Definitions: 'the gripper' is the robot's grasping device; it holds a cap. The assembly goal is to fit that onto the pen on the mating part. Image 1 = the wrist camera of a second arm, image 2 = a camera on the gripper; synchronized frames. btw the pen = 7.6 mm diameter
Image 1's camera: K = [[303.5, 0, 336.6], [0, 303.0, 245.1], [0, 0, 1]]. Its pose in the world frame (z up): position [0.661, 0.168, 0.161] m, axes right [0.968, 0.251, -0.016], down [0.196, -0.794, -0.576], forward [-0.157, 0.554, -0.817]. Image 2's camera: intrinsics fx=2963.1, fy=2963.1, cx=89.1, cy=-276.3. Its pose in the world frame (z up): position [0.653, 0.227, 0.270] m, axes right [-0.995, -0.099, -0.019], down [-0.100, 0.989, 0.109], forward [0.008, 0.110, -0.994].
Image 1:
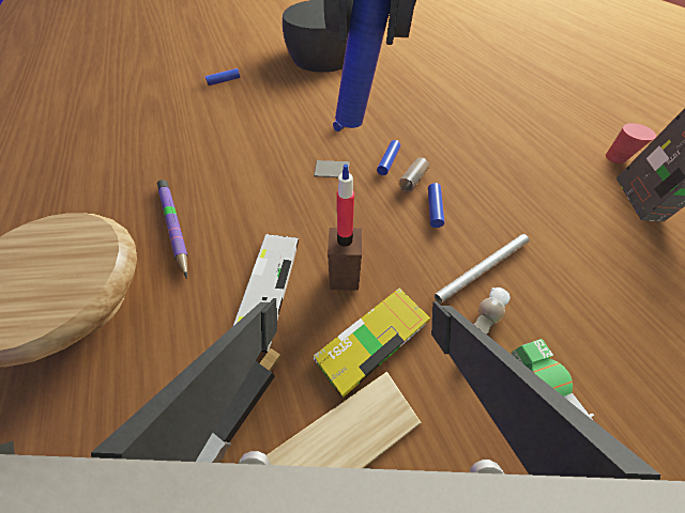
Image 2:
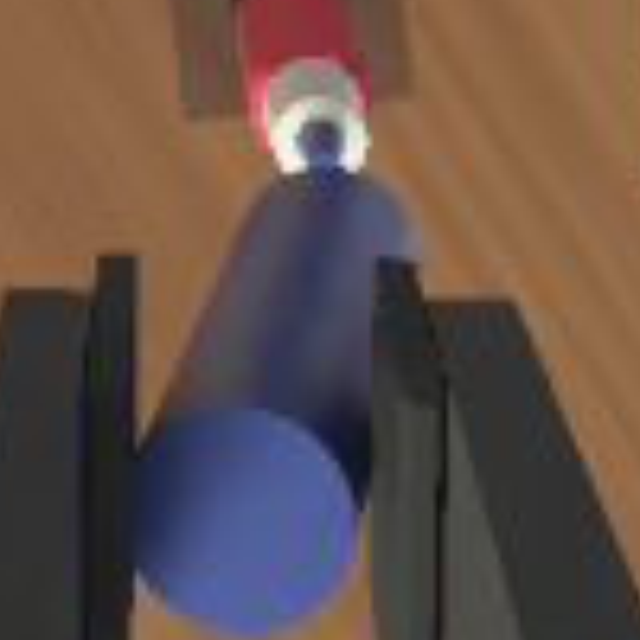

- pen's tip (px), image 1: (345, 165)
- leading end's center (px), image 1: (348, 119)
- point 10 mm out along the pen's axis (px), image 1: (345, 147)
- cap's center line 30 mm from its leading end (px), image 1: (365, 37)
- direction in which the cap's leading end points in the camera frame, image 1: [-0.15, 0.56, 0.81]
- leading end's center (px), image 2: (329, 253)
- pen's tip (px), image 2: (326, 168)
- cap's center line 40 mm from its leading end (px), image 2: (246, 494)
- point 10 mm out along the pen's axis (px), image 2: (335, 206)
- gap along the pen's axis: 2.45 cm
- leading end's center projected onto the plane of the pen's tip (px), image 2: (308, 154)
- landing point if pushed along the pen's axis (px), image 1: (348, 167)
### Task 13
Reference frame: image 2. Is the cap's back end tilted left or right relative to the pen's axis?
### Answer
left
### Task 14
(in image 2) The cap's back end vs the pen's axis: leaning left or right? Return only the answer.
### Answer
left
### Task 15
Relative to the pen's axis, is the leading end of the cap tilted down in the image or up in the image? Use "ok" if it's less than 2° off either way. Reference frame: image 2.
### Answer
ok
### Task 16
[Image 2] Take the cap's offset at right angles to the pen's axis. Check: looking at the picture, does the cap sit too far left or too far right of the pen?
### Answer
Too far left
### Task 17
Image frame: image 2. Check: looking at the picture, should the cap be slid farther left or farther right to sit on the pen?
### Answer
Farther right
